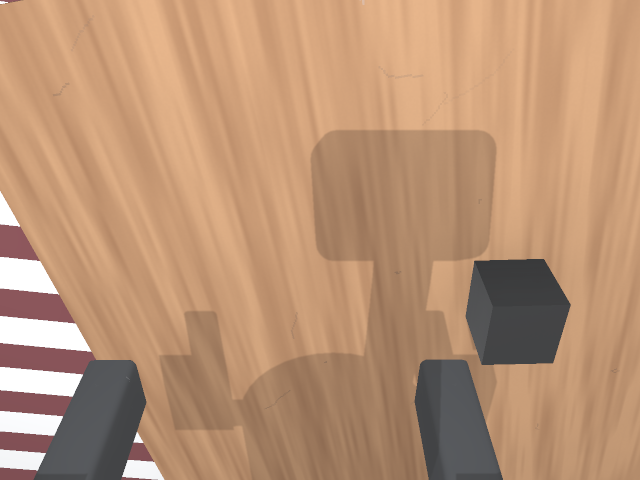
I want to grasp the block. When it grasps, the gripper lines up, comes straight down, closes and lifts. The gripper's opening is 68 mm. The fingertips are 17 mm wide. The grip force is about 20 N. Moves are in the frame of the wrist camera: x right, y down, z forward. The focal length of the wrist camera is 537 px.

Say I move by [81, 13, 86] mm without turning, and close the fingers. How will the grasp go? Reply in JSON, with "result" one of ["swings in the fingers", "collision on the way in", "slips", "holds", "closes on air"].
{"result": "closes on air"}
